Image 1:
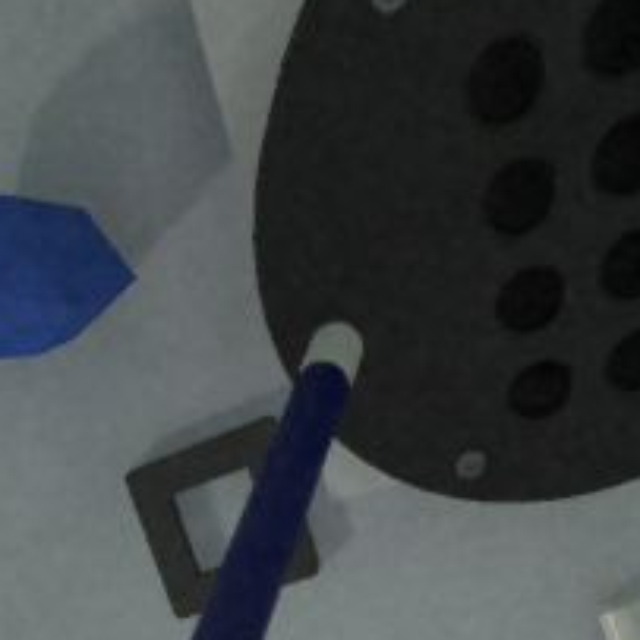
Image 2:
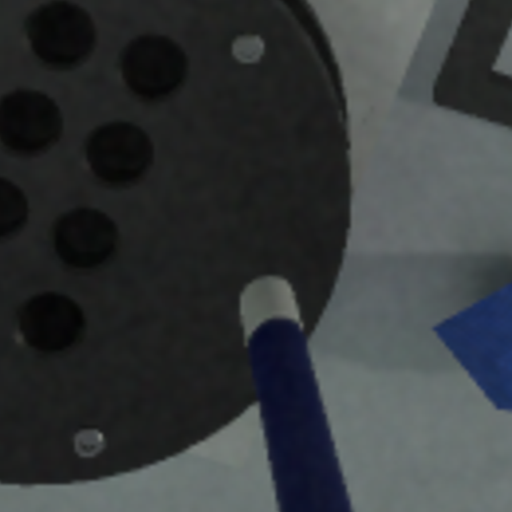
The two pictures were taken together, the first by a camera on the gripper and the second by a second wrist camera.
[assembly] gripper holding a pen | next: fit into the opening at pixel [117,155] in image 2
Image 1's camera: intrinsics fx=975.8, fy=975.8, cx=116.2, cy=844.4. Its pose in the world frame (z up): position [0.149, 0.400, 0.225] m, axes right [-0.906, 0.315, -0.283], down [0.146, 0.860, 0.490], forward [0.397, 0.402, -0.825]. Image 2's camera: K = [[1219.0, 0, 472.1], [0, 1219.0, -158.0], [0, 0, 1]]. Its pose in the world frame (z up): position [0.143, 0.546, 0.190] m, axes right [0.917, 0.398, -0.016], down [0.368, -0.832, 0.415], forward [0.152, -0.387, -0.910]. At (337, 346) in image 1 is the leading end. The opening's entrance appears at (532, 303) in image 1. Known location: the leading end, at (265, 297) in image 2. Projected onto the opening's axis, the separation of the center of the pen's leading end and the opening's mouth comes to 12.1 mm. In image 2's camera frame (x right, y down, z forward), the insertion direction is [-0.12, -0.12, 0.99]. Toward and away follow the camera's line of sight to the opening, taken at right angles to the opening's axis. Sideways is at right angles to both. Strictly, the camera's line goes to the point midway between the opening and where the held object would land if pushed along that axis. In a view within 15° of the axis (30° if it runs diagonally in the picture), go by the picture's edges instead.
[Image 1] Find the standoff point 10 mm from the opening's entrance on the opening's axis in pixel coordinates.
(539, 328)

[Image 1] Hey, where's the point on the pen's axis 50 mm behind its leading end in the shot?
(265, 538)

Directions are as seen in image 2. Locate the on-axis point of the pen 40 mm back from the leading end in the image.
(305, 469)

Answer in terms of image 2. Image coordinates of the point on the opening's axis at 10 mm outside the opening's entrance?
(106, 180)

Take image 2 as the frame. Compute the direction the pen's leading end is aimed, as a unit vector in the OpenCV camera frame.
[-0.28, -0.16, 0.95]

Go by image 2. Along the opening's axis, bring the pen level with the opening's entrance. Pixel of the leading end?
(269, 261)

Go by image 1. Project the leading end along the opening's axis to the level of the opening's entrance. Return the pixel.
(338, 315)

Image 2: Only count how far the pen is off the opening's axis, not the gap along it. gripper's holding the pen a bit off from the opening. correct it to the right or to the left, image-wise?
to the left

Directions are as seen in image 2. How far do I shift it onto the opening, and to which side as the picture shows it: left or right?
27.3 mm to the left

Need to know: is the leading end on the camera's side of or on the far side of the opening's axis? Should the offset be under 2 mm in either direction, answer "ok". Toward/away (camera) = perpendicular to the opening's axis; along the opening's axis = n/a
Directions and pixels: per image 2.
Far side

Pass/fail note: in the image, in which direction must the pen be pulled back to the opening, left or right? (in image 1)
Right

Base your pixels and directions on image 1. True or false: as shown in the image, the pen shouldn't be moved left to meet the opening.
True
